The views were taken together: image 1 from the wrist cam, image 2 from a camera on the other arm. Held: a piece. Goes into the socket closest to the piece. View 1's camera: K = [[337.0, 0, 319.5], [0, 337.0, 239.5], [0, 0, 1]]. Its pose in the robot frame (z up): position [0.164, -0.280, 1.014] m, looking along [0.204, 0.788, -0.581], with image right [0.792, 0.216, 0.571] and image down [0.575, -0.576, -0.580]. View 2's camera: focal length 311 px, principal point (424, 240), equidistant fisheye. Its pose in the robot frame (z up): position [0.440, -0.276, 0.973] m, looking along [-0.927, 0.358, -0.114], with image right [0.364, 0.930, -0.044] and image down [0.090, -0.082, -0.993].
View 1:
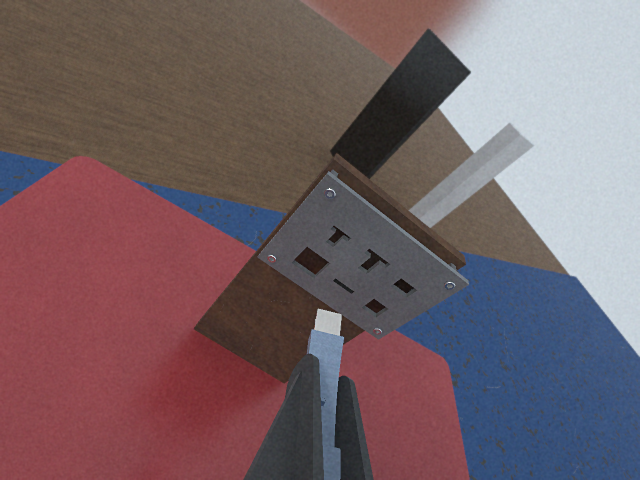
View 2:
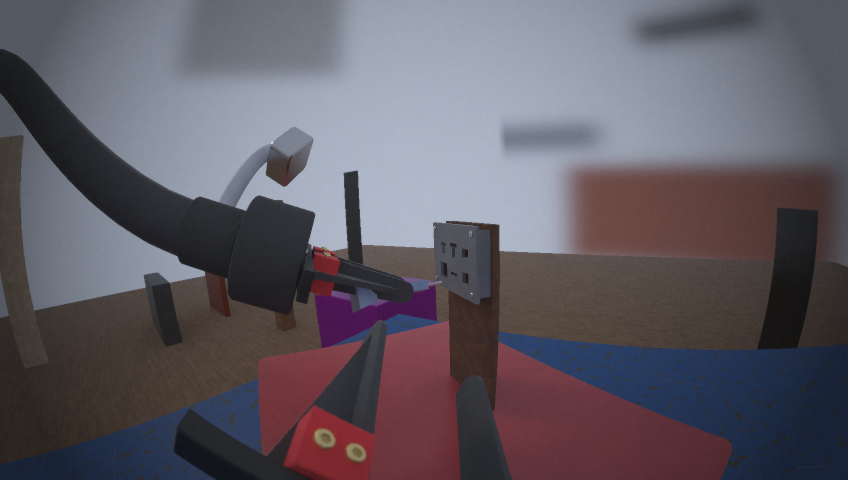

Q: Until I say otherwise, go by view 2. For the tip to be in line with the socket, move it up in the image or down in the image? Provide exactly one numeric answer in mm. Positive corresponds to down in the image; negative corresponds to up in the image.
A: -5.6
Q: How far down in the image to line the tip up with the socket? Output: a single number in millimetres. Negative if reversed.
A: -5.6
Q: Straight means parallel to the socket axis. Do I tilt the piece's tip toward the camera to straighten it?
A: Yes.
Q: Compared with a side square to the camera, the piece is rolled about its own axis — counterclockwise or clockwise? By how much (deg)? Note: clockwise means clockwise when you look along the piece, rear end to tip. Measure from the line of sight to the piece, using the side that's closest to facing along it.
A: Can't tell exactly from this view: somewhere between 13° clockwise and 22° counterclockwise. I'd look again from closer, or from another side.
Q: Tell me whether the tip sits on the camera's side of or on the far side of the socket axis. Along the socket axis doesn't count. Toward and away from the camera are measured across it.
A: far side
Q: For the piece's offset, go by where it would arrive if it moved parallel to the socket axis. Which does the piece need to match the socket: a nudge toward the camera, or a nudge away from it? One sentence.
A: It needs a nudge toward the camera.
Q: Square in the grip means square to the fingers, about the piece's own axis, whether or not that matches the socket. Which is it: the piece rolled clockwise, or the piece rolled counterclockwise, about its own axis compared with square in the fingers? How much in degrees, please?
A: 23° counterclockwise
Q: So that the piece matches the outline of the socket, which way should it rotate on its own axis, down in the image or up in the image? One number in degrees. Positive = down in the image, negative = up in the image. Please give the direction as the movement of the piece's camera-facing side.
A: 23
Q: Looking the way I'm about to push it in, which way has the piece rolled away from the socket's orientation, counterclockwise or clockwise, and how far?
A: Counterclockwise, 23°.
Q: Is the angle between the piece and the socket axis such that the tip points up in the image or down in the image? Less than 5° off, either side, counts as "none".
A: none
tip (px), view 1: (329, 312)
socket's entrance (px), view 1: (343, 286)
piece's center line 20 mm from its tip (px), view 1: (324, 352)
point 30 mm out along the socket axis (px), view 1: (331, 337)
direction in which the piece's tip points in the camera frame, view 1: [0.13, -0.63, 0.76]
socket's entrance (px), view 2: (454, 273)
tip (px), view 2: (438, 283)
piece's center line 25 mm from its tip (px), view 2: (410, 287)
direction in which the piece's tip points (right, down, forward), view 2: [0.89, -0.09, 0.45]
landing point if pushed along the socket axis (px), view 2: (453, 280)
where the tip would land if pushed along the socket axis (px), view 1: (334, 291)
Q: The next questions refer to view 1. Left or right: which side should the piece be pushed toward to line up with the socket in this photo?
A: right
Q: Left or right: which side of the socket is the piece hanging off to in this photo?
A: left
